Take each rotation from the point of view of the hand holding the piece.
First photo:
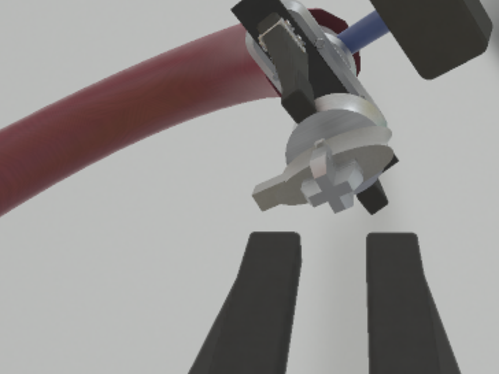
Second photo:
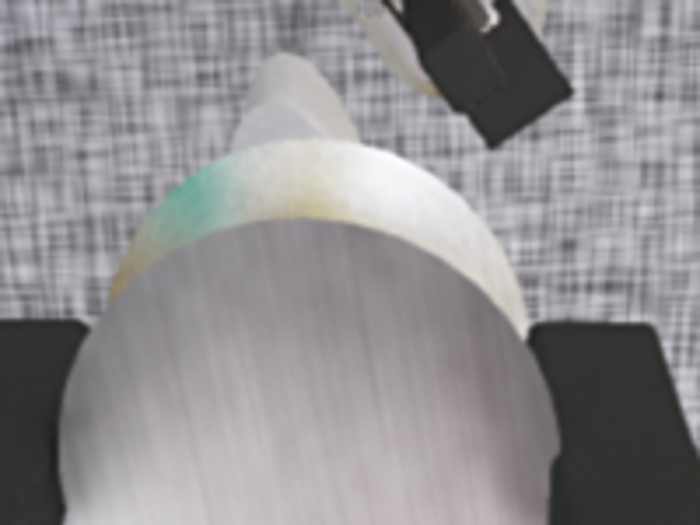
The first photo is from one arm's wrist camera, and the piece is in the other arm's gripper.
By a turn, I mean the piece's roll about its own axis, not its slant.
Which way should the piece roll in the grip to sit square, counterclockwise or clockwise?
Clockwise
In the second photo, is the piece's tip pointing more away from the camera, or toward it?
Away
